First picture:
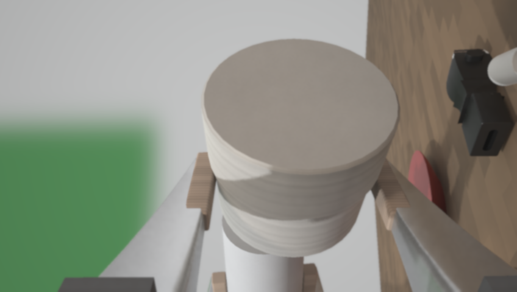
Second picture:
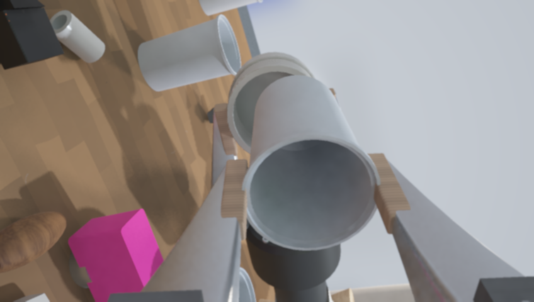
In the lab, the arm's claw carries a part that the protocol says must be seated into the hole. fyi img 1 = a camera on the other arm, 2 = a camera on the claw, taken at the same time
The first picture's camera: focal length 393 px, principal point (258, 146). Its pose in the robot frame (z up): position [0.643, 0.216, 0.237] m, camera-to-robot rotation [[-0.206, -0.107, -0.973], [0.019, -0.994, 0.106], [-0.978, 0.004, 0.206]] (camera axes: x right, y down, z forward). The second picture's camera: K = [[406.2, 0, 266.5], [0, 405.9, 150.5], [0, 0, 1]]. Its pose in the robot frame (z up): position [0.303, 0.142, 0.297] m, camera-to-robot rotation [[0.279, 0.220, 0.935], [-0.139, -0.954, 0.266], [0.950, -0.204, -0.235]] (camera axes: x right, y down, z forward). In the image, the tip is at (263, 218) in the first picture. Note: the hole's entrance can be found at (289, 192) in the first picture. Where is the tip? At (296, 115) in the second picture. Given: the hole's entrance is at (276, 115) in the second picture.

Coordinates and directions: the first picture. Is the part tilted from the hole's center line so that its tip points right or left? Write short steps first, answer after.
Tip at (263, 218)
50 mm back along its center line: (264, 280)
If it were straight, that would be at (262, 266)
The difference has a component of 3.0 px right
At about 1.9 px/mm, that's 3.0 / 1.9 = 1.6 mm
Its rear end leans asin(1.6 / 50) = 2° that way, so its tip points left
=> left
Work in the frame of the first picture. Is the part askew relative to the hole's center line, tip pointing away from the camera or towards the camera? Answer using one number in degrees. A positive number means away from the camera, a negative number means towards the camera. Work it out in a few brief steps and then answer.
Tip at (263, 218)
50 mm back along its center line: (264, 280)
If it were straight, that would be at (262, 266)
The difference has a component of 13.8 px towards the camera
At about 1.83 px/mm, that's 13.8 / 1.83 = 7.5 mm
Its rear end leans asin(7.5 / 50) = 9° that way, so its tip points away from the camera
=> 9
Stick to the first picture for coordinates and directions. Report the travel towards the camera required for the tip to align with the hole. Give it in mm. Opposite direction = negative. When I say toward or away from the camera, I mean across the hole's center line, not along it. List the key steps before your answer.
The first picture: tip at (263, 218), hole at (289, 192)
The second picture: tip at (296, 115), hole at (276, 115)
Let g be the gap along the axis, d the offset away from the first picture's camera, and s the offset to the right in the first picture
s ≈ -9.5 mm
In the first picture it looks 12.8 mm out along the axis: 0.57 g - 0.82 d - 0.05 s = 12.8
In the second picture it looks 1.0 mm out along the axis: 0.25 g - 0.96 d + 0.11 s = 1.0
Solving: g = 29.7 mm, d = 5.6 mm
=> 5.6
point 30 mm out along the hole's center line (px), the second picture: (278, 132)
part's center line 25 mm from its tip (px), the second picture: (300, 141)
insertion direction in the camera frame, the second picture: [-0.01, -0.34, 0.94]
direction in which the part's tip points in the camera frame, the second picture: [-0.01, -0.48, 0.88]
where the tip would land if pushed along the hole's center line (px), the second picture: (291, 100)
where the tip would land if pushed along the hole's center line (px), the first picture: (264, 177)
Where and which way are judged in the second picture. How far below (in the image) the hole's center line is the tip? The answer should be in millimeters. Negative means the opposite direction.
-8.0
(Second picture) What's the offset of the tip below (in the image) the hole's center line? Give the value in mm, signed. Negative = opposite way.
-8.0
